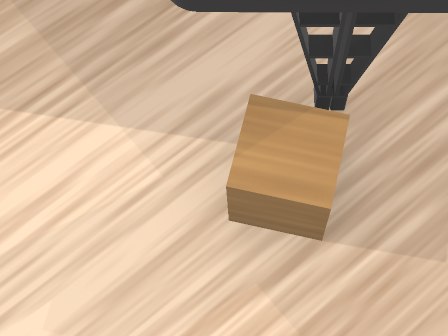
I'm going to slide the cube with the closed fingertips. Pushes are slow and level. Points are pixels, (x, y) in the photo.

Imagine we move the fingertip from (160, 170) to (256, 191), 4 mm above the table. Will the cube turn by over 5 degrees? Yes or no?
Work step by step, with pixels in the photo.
In the photo, it goes mostly right.
The center of mass is at (287, 169). Projected to the push's height, it's at (285, 183).
The push's line passes below the center of mass.
Pushing right, below the center of mass, turns it counterclockwise.
Answer: Yes
